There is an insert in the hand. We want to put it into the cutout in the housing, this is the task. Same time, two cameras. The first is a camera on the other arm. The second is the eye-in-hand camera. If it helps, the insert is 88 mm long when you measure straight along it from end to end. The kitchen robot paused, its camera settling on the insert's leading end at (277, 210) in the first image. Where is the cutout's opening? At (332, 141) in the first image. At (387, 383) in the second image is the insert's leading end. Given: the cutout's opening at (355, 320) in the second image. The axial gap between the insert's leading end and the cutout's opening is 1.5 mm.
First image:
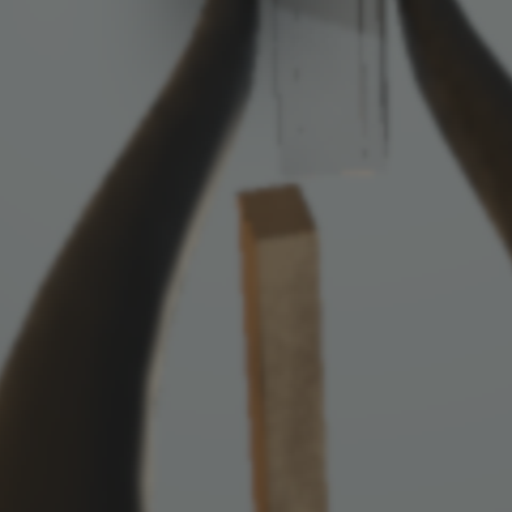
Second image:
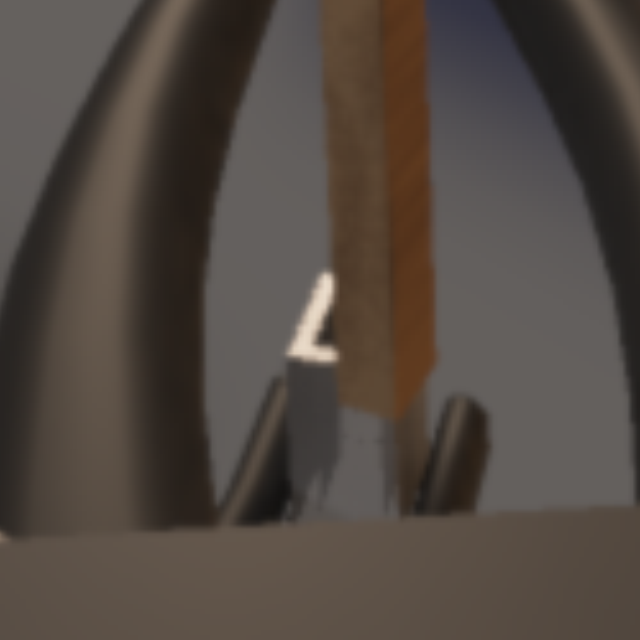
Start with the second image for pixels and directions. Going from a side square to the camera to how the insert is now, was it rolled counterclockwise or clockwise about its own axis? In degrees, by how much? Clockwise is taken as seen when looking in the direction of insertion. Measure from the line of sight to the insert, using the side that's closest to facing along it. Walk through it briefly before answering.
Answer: Across its leading end, its midline runs from (357, 374) to (418, 392)
Square to the camera, that would run from (353, 384) to (421, 381)
So it's rolled about 27° clockwise
So: clockwise, 27°
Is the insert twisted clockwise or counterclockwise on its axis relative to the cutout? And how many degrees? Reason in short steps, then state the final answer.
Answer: Across its leading end, its midline runs from (357, 374) to (418, 392)
Matched to the cutout, that would run from (354, 378) to (421, 388)
So it's rolled about 12° clockwise
So: clockwise, 12°
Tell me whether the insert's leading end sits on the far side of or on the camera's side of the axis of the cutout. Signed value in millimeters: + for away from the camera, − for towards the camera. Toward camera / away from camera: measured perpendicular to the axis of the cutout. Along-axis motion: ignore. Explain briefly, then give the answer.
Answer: The second image: leading end at (387, 383), cutout at (355, 320)
The first image: leading end at (277, 210), cutout at (332, 141)
Let g be the gap along the axis, d the offset away from the second image's camera, and s the offset to the right in the second image
s ≈ 3.1 mm
In the second image it looks -6.0 mm out along the axis: 0.8 g + 0.59 d = -6.0
In the first image it looks 6.8 mm out along the axis: 0.86 g - 0.49 d - 0.13 s = 6.8
Solving: g = 1.5 mm, d = -12.1 mm
So: -12.1
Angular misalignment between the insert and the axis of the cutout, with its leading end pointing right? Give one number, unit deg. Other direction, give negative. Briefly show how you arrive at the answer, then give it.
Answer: Leading end at (387, 383)
30 mm back along its center line: (377, 114)
If it were straight, that would be at (377, 114)
The difference has a component of 0.0 px left
At about 10.35 px/mm, that's 0.0 / 10.35 = 0.0 mm
Its tail end leans asin(0.0 / 30) = 0° that way
So: 0
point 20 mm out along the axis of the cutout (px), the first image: (337, 297)
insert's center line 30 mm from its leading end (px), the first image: (287, 449)
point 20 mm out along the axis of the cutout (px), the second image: (348, 152)
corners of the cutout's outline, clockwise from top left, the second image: (335, 287), (398, 295), (376, 355), (311, 346)
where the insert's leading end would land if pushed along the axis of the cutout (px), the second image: (388, 396)
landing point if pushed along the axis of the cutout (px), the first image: (276, 198)
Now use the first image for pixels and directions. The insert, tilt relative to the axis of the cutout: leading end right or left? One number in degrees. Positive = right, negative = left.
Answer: 0
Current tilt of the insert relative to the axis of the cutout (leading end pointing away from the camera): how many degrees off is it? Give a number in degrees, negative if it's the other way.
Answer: 0
